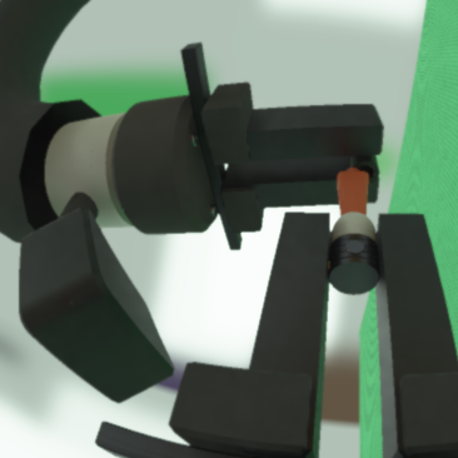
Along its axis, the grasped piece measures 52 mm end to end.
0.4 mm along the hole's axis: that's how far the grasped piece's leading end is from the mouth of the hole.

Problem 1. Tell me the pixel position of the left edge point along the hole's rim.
(356, 174)
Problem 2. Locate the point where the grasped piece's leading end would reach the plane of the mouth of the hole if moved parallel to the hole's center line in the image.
(352, 174)
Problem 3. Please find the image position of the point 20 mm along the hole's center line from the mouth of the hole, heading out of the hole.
(370, 208)
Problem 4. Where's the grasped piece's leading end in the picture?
(352, 174)
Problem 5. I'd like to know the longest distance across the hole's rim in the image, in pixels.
18
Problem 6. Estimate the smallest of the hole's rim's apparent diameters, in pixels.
14
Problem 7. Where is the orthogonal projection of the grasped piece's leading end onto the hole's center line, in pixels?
(365, 173)
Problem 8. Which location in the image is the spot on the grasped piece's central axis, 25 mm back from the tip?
(353, 215)
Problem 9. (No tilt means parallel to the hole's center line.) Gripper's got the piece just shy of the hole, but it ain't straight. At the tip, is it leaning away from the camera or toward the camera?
Away
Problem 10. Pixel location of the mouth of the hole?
(365, 173)
